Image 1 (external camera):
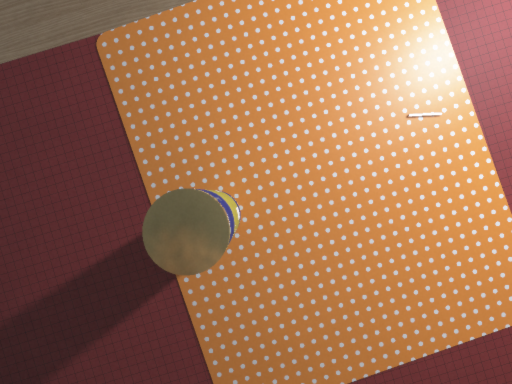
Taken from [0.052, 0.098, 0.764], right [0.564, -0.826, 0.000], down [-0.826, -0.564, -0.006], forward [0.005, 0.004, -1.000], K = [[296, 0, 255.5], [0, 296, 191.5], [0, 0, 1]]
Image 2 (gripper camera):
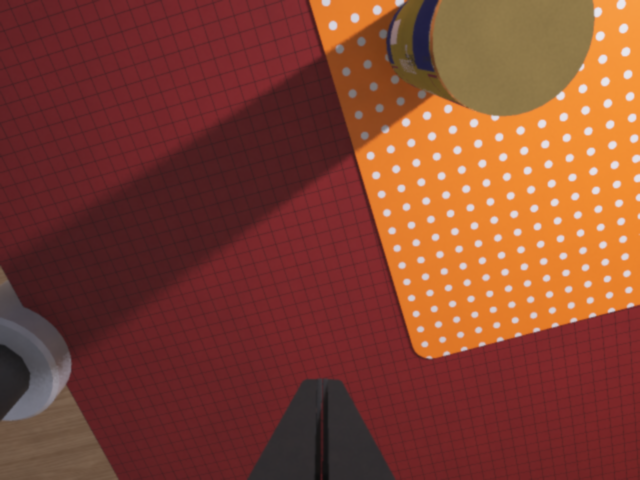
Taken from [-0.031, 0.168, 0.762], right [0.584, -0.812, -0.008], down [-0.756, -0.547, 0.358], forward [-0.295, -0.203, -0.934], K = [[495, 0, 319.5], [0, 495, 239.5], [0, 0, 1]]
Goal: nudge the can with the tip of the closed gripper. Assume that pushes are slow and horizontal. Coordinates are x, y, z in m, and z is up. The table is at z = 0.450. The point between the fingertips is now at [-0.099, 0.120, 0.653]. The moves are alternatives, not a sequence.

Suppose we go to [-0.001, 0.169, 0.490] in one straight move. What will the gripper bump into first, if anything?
The can

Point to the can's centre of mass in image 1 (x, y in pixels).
[204, 221]

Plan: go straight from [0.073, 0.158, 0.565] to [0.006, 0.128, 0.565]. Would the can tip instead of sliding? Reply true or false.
true
